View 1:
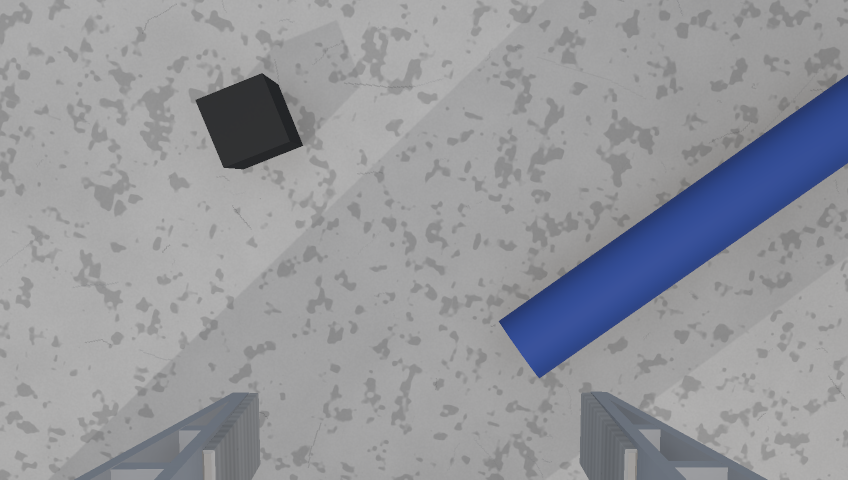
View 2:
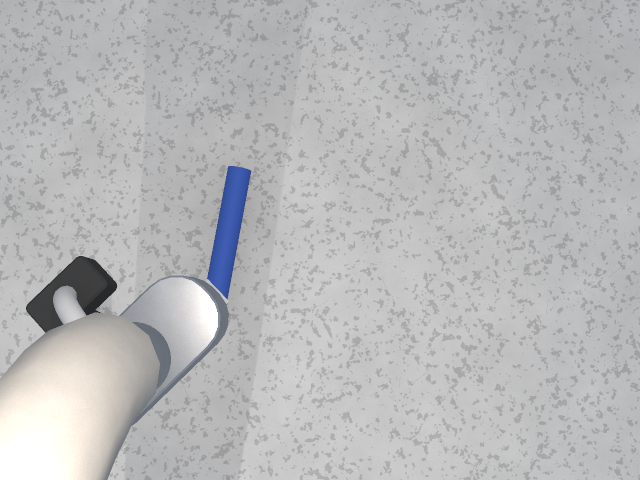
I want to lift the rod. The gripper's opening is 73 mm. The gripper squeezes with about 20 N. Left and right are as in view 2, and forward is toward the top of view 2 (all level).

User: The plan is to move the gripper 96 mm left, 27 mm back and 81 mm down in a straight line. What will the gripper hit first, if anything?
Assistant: The table
